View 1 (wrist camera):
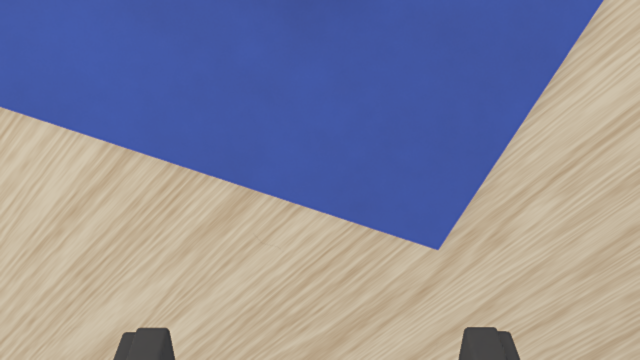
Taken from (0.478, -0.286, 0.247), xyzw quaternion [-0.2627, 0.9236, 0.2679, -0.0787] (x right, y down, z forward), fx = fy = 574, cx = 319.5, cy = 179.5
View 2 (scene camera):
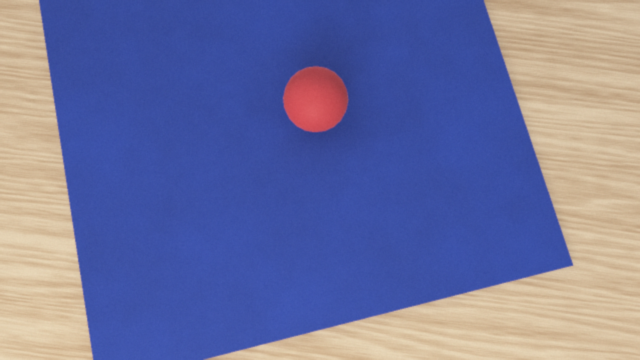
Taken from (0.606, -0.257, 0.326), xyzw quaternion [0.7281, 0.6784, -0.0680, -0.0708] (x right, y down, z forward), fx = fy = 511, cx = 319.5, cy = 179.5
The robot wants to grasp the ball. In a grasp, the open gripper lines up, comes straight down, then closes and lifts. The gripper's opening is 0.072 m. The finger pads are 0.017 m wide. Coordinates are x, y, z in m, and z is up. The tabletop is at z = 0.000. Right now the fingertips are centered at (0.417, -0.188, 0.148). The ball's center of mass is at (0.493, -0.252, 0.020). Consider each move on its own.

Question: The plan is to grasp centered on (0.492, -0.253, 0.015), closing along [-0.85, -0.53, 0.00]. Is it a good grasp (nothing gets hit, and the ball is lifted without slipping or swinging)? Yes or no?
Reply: Yes

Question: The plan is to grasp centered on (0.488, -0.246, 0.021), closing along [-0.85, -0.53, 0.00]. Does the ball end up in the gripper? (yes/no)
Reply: yes

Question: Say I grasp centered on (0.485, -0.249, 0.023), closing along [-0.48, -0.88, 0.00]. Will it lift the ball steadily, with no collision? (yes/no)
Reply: yes

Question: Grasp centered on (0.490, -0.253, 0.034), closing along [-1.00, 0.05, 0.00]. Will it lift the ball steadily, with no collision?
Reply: No.

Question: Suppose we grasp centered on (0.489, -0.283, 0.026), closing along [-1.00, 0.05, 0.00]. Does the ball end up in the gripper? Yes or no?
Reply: No

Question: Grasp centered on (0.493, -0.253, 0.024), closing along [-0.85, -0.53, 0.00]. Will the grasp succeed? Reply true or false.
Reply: true

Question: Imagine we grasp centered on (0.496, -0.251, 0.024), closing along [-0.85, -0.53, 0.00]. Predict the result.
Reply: It's held firmly, and lifts cleanly.

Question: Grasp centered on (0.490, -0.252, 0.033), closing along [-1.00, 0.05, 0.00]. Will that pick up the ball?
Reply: No

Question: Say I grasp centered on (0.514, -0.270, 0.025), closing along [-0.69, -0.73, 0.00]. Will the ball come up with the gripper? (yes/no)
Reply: no

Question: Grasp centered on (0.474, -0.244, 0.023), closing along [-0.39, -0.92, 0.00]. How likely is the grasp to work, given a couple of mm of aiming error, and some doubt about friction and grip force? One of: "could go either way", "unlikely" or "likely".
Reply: could go either way

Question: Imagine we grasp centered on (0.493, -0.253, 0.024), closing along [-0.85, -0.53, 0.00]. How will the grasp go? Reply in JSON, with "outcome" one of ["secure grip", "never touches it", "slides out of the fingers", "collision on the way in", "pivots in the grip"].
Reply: {"outcome": "secure grip"}
